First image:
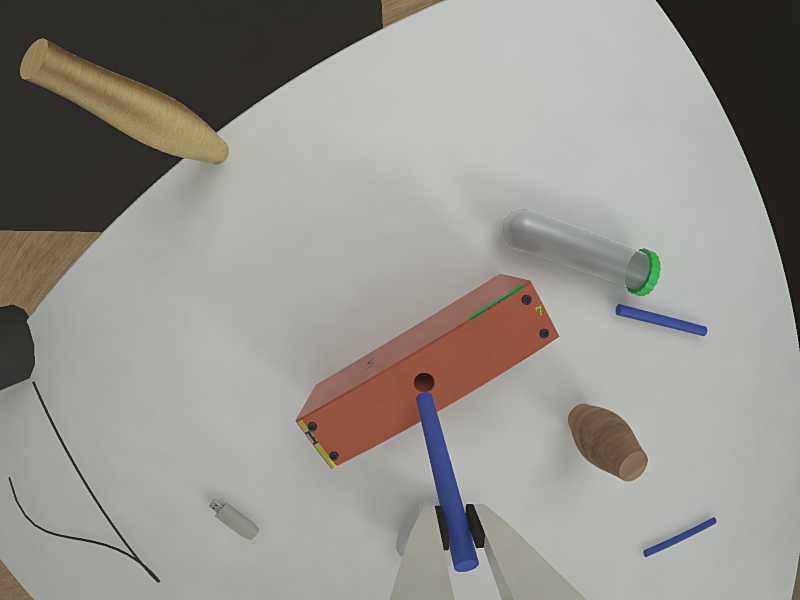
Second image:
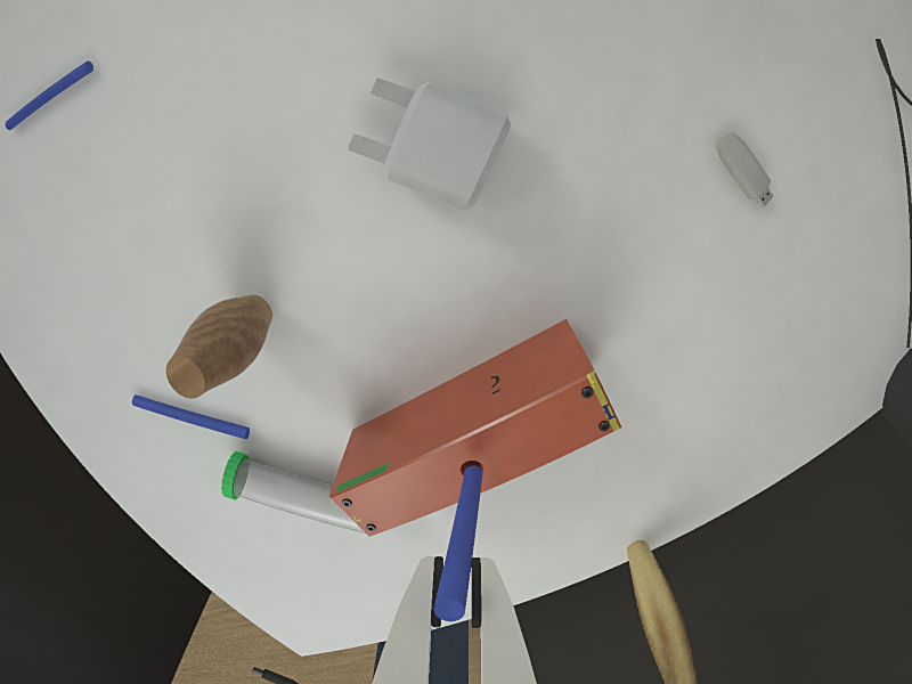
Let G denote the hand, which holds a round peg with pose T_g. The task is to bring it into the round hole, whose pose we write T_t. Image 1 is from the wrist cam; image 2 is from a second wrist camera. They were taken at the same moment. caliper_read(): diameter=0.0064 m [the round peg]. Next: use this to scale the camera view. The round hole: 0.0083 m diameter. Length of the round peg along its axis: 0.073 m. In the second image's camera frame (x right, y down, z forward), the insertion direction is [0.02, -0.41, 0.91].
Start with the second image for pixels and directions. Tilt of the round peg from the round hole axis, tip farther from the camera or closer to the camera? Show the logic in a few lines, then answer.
If it were straight, the round peg would be seen about 40° from end-on
It's seen about 24° from end-on
Its back end leans 40 - 24 = 16° closer to the camera, so its tip points farther from the camera
Final answer: farther
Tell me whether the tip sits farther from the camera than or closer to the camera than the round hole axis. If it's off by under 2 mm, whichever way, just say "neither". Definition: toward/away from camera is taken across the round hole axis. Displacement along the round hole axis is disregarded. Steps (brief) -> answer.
The second image: tip at (473, 474), round hole at (472, 469)
The first image: tip at (424, 398), round hole at (424, 382)
Let g be the gap along the axis, d the offset away from the second image's camera, and s the offset to the right in the second image
s ≈ 0.5 mm
In the second image it looks 1.6 mm out along the axis: 0.64 g + 0.77 d = 1.6
In the first image it looks 5.9 mm out along the axis: 0.33 g - 0.93 d - 0.17 s = 5.9
Solving: g = 7.2 mm, d = -3.9 mm
Final answer: closer
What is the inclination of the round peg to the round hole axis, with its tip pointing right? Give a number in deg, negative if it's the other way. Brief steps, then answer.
Tip at (473, 474)
50 mm back along its center line: (460, 552)
If it were straight, that would be at (475, 592)
The difference has a component of 14.7 px left
At about 3.91 px/mm, that's 14.7 / 3.91 = 3.8 mm
Its back end leans asin(3.8 / 50) = 4° that way, so its tip points right
Final answer: 4
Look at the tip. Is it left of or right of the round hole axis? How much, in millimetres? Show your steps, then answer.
Tip at (473, 474), round hole at (472, 469)
Gap along the axis ≈ 7.2 mm
Pushed straight in, it lands at (473, 461)
Its miss has a component of 1.4 px right
Scale that way ≈ 2.76 px/mm
Offset = 1.4 / 2.76 = 0.5 mm
Final answer: right, 0.5 mm
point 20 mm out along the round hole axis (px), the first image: (428, 401)
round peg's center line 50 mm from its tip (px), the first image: (450, 500)
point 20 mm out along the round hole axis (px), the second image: (472, 507)
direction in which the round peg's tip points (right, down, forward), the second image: [0.10, -0.13, 0.99]
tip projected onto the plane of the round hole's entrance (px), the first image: (423, 392)
